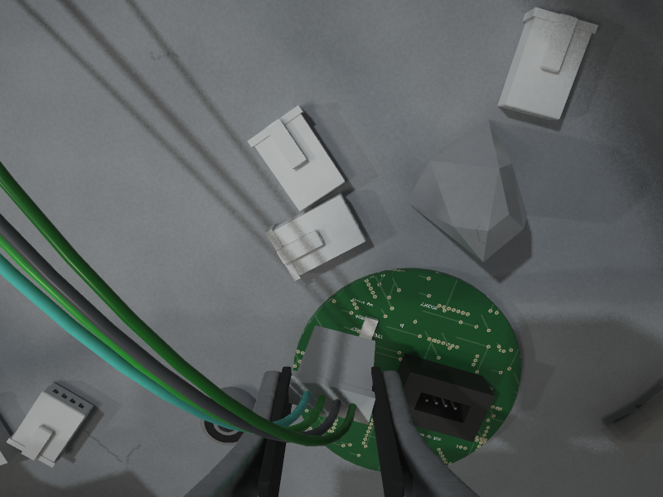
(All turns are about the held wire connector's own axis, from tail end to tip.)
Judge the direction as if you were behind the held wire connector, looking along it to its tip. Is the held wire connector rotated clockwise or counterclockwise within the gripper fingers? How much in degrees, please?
Clockwise, 12.2°

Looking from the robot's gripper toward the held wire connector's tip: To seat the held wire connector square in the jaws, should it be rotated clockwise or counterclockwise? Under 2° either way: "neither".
Counterclockwise

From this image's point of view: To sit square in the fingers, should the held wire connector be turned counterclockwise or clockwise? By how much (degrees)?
Counterclockwise, 12.2°

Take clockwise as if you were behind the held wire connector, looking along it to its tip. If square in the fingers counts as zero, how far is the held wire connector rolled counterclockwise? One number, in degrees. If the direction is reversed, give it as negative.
-12.2
